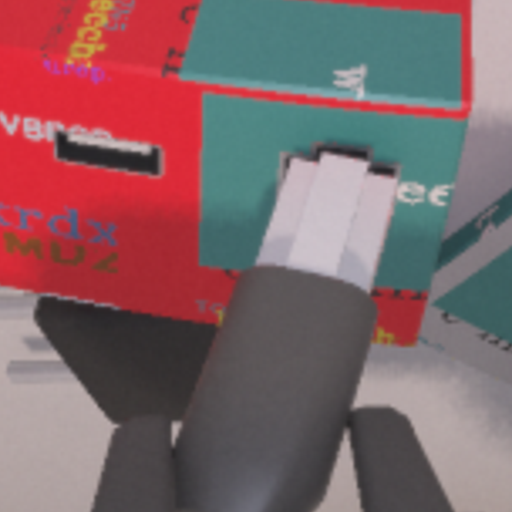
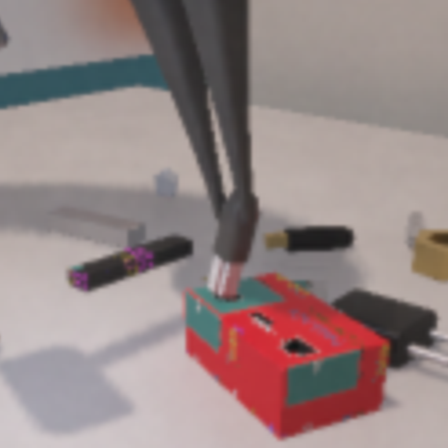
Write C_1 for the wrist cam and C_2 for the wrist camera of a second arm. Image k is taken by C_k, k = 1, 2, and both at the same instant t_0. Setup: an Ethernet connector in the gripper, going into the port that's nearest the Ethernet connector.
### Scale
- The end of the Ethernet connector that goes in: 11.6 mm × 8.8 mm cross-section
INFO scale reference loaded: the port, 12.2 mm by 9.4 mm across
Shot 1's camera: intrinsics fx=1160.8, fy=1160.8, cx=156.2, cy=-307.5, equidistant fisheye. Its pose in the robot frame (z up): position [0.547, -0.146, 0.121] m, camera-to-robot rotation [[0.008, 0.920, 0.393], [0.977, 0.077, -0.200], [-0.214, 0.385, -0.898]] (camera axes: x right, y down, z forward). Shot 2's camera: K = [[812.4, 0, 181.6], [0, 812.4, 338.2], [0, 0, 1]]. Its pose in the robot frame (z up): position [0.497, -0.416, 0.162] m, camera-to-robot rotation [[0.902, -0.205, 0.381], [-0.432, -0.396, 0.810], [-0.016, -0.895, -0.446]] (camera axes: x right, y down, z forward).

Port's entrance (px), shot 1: (337, 184)
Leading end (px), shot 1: (343, 183)
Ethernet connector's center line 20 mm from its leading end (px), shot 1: (294, 340)
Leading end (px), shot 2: (221, 290)
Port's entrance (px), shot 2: (228, 294)
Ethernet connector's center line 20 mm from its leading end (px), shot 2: (232, 245)
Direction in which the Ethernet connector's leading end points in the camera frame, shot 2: [-0.19, 0.86, 0.48]
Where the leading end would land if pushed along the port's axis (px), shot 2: (221, 295)
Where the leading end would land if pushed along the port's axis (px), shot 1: (345, 167)
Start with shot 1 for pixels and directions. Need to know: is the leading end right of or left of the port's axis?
Right
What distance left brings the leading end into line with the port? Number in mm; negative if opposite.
+0.6
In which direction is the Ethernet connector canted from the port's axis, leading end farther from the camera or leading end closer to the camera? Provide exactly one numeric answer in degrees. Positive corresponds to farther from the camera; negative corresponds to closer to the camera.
-10
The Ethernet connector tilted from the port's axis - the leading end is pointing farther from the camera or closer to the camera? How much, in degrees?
10 deg closer
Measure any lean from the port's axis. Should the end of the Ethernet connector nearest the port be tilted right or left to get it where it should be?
left
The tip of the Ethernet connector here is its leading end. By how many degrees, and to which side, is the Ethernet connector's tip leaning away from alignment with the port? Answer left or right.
8 degrees, right
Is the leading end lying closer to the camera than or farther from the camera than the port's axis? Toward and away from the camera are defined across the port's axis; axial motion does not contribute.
Closer
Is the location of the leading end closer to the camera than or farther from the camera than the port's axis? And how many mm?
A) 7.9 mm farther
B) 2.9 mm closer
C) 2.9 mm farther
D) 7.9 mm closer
B
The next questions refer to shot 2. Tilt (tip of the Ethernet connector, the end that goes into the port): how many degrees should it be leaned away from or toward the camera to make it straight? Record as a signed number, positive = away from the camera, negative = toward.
-2°
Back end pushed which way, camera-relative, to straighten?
Away from the camera.
